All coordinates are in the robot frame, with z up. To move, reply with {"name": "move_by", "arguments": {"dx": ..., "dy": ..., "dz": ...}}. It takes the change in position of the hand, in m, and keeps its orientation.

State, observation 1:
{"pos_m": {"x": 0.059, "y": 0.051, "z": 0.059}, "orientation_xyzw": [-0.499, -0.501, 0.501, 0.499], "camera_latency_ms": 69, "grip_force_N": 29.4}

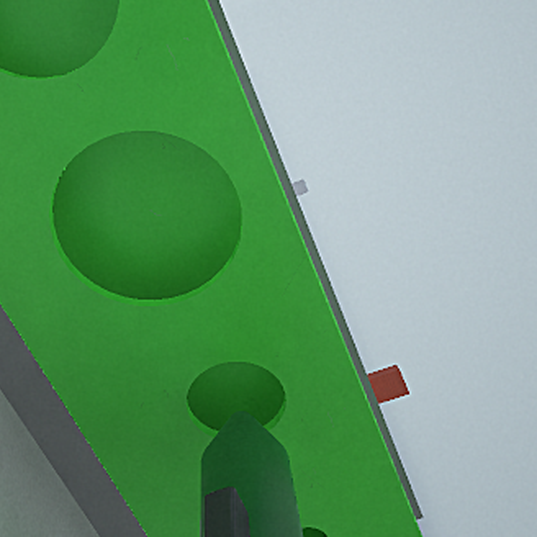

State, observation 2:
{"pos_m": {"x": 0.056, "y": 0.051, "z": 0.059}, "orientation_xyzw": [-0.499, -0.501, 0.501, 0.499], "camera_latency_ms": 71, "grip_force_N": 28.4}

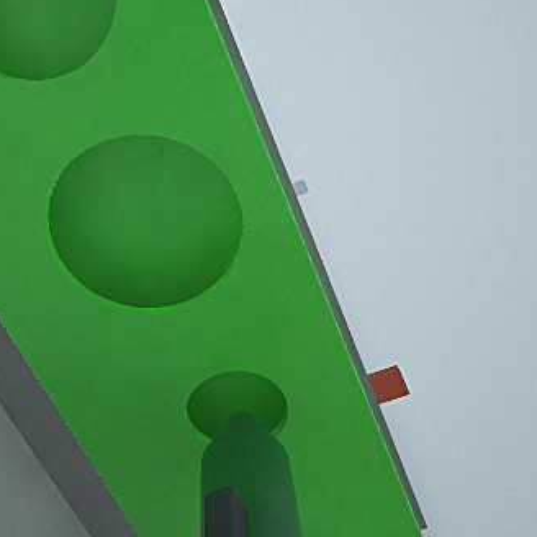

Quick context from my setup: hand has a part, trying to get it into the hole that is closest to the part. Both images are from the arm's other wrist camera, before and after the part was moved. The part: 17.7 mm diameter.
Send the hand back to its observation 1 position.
{"name": "move_by", "arguments": {"dx": 0.003, "dy": 0.000, "dz": 0.000}}
